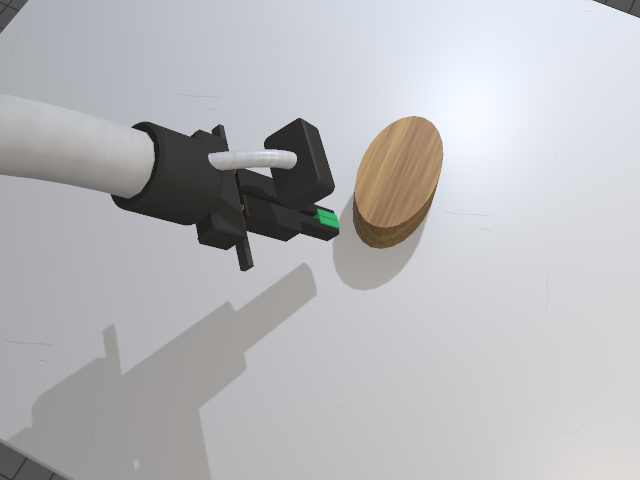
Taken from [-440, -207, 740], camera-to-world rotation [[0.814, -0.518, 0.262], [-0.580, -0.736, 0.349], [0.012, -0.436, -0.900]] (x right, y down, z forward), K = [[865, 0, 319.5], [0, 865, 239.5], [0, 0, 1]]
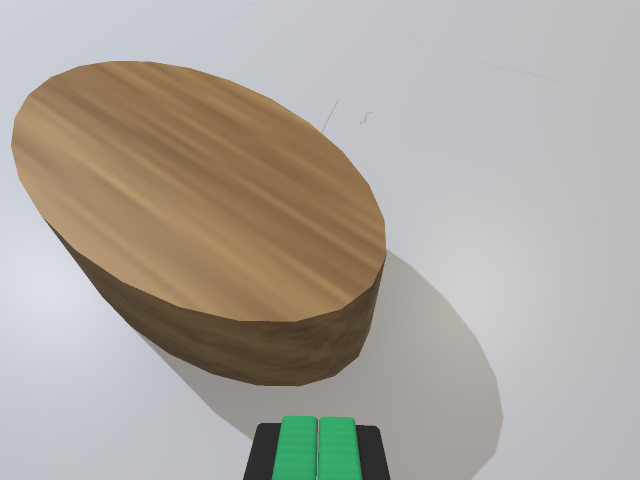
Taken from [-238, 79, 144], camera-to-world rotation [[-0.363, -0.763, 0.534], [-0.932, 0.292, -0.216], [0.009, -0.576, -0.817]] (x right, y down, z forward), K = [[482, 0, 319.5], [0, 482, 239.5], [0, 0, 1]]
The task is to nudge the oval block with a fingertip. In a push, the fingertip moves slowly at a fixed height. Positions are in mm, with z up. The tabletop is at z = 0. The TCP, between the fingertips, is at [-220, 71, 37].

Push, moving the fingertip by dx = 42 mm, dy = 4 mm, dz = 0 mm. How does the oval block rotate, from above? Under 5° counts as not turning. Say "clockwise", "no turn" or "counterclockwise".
no turn

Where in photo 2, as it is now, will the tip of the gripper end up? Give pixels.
[243, 294]

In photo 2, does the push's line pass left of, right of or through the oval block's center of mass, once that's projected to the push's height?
Through it

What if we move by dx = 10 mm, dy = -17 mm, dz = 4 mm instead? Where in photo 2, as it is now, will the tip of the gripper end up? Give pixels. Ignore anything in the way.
[375, 378]
